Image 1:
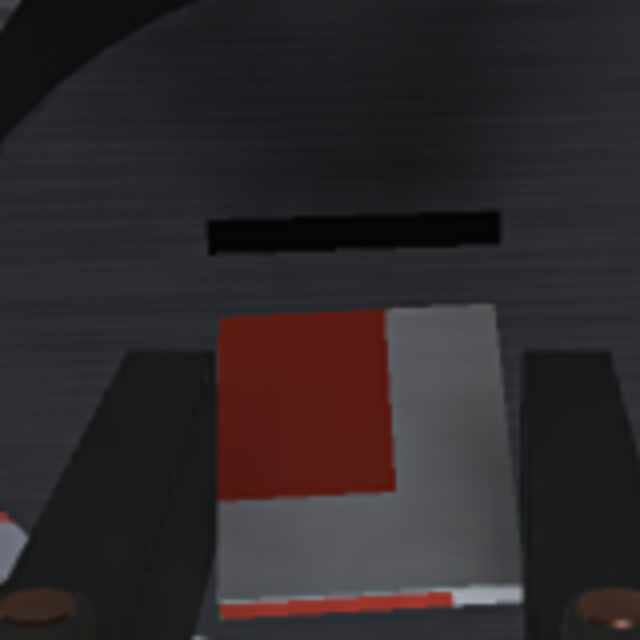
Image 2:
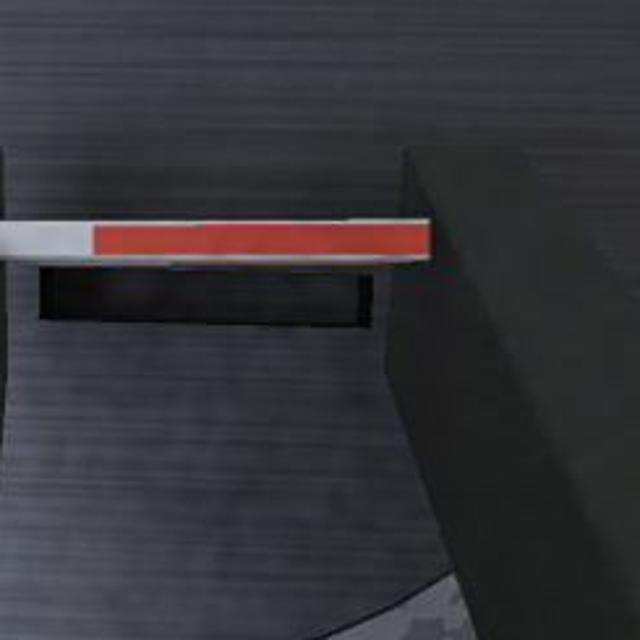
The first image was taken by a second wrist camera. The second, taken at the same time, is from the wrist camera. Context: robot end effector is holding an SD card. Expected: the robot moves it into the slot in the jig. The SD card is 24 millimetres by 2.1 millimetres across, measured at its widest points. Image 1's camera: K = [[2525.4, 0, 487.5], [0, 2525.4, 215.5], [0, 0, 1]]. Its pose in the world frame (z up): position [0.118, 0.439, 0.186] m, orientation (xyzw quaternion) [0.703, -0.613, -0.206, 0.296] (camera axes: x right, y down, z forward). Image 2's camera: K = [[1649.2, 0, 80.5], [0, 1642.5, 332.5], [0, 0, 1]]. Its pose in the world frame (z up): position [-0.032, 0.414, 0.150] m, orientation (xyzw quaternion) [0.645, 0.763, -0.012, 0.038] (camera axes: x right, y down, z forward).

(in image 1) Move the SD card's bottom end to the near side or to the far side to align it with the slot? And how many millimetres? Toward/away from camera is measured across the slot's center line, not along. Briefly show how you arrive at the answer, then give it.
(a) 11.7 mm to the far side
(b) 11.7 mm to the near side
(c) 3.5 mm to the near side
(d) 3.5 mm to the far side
Leading end at [357, 317], slot at [354, 232]
Gap along the axis ≈ 7.2 mm
Pushed straight in, it lands at [354, 261]
Its miss has a component of 28.8 px to the far side
Scale that way ≈ 8.23 px/mm
Offset = 28.8 / 8.23 = 3.5 mm
So: c
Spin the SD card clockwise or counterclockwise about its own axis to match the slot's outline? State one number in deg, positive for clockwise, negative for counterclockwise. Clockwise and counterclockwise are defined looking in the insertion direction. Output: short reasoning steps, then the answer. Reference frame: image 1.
Across its leading end, its midline runs from [220, 324] to [493, 310]
Matched to the slot, that would run from [219, 322] to [493, 313]
So it's rolled about 1° counterclockwise
So: +1
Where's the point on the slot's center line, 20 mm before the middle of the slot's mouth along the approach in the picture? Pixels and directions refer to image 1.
[363, 395]
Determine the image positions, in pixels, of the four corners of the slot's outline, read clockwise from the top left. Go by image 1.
[205, 219], [502, 210], [500, 245], [208, 255]
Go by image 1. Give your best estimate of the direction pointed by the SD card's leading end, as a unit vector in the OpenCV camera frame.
[-0.07, -0.67, 0.74]
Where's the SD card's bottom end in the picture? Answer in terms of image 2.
[206, 251]
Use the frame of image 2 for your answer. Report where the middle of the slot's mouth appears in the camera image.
[204, 297]
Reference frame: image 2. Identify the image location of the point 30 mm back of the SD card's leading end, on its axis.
[208, 240]
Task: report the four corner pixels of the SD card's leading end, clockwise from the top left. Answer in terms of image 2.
[45, 237], [370, 236], [370, 265], [45, 265]
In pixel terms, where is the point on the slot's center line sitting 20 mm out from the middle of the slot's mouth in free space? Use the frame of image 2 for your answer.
[205, 300]
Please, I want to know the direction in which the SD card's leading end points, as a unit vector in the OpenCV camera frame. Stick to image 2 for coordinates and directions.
[0.07, -0.03, 1.00]
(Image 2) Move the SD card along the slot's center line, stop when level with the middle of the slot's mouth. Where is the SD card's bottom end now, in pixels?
[206, 253]
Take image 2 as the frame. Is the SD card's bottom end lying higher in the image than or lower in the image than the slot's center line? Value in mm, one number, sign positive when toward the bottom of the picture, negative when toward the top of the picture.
-3.5
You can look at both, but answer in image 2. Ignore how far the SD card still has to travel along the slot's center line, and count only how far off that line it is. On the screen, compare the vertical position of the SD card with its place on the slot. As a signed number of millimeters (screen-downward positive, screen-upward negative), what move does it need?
+3.5 mm
